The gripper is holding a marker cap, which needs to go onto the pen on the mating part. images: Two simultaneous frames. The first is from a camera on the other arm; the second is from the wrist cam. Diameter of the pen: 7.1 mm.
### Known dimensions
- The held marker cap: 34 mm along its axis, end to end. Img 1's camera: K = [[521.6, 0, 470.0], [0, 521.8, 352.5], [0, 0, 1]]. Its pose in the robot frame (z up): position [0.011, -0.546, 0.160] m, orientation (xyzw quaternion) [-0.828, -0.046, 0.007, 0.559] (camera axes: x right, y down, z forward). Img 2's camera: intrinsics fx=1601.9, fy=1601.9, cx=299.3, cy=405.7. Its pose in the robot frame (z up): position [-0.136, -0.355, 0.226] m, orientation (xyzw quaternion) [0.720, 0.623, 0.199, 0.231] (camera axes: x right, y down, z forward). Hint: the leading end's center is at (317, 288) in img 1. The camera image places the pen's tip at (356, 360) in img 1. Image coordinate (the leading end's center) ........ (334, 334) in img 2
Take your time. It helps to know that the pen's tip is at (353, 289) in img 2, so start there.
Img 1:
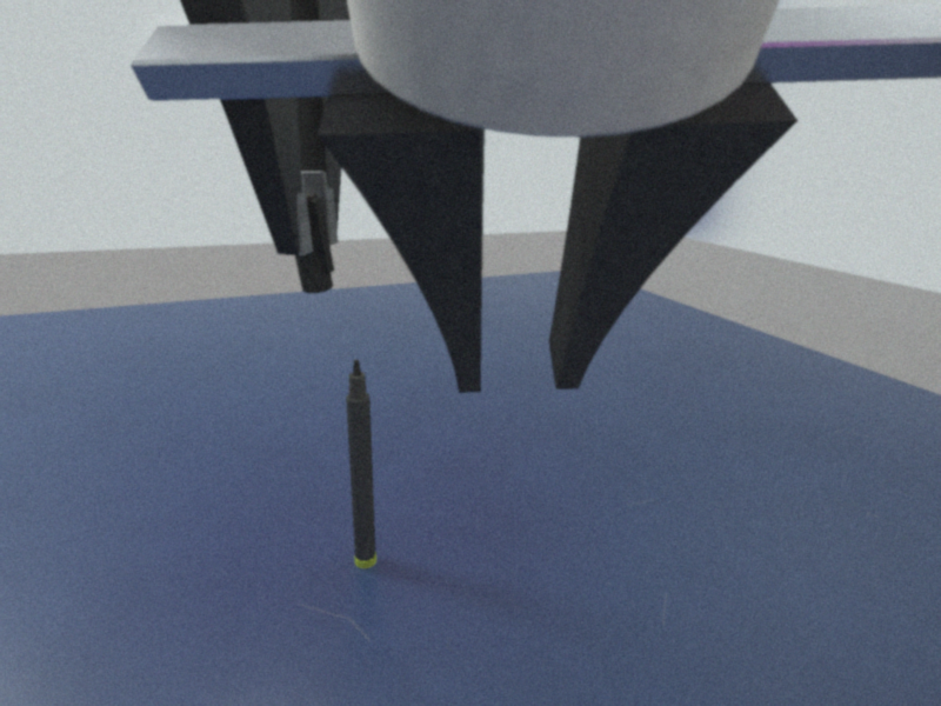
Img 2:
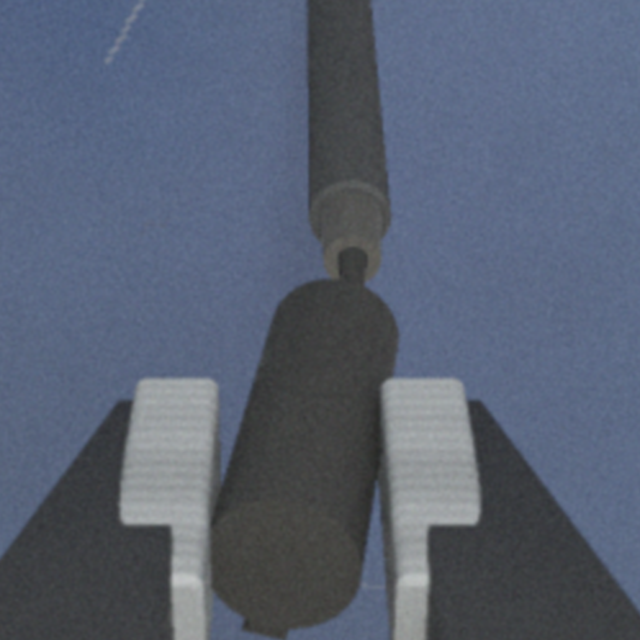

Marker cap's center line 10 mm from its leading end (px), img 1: (312, 262)
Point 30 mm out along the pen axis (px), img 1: (352, 285)
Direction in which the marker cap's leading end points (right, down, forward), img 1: [0.05, 0.88, 0.48]
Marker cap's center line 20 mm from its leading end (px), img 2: (306, 459)
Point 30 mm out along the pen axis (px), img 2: (362, 459)
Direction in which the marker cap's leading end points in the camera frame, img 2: [0.13, -0.52, 0.84]
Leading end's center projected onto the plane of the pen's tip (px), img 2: (330, 183)
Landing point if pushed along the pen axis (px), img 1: (323, 359)
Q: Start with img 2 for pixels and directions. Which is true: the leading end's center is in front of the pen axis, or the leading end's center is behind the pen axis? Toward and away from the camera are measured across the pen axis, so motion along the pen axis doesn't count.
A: In front
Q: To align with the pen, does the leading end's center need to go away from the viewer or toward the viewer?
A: Away
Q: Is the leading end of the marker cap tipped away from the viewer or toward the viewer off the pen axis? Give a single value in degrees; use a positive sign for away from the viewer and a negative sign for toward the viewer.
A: 4
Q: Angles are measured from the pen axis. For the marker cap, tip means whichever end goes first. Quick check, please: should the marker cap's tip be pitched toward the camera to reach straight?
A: Yes
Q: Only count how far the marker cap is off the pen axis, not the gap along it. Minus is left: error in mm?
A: -2 mm
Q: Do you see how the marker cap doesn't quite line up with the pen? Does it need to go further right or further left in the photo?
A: It needs to go further right.
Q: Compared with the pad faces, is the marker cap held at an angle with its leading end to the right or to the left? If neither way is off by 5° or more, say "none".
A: Right
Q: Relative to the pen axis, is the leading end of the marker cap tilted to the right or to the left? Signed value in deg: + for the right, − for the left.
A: 7
